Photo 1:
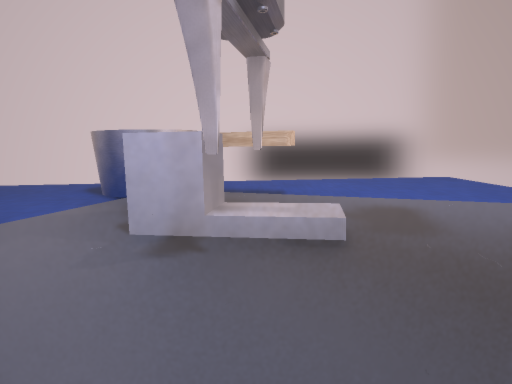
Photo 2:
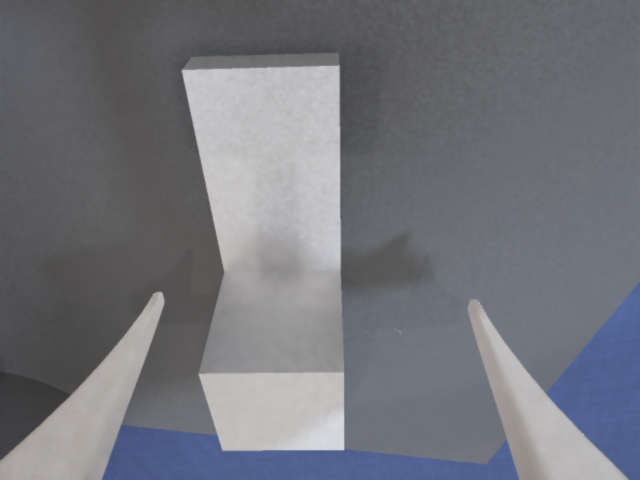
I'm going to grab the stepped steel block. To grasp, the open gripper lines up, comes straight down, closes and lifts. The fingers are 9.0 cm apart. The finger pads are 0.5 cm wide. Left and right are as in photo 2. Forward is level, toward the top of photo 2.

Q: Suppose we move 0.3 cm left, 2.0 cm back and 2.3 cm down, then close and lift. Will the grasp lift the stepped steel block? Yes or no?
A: Yes

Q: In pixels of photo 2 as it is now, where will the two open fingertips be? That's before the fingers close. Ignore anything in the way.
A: [184, 291] and [434, 296]
